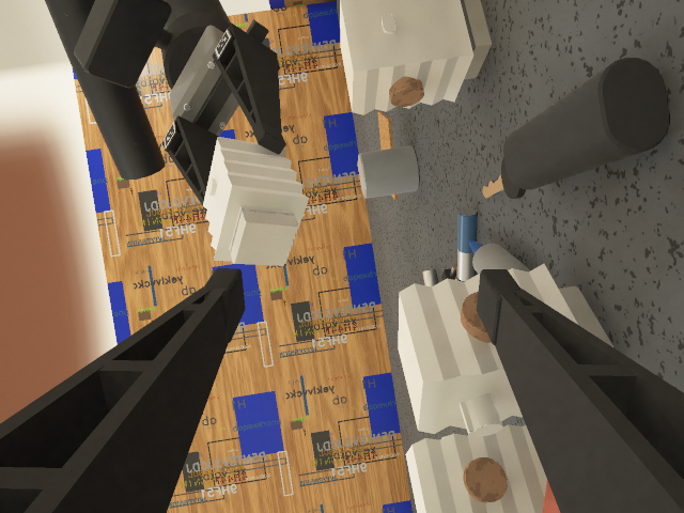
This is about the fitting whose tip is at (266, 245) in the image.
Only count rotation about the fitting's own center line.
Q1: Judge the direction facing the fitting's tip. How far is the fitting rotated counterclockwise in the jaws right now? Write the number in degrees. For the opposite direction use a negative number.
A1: 18.6
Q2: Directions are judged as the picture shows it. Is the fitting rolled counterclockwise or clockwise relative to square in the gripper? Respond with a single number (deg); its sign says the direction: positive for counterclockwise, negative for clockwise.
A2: 18.6
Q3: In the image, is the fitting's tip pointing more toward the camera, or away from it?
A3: toward
